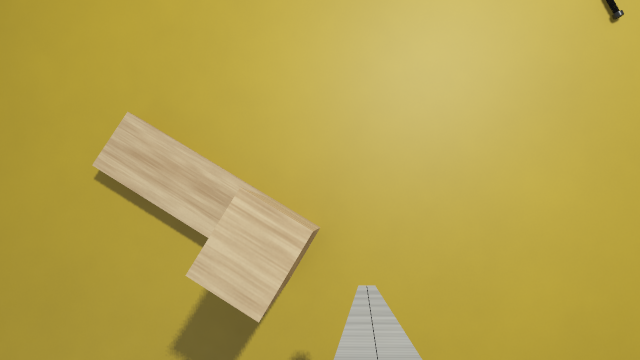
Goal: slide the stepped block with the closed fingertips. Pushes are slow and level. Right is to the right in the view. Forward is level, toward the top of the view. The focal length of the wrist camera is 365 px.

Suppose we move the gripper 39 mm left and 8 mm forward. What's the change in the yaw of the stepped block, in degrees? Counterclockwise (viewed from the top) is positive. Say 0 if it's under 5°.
-7

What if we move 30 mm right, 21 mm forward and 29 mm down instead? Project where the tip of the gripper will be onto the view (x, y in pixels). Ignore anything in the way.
[434, 231]

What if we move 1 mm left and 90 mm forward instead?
[359, 29]
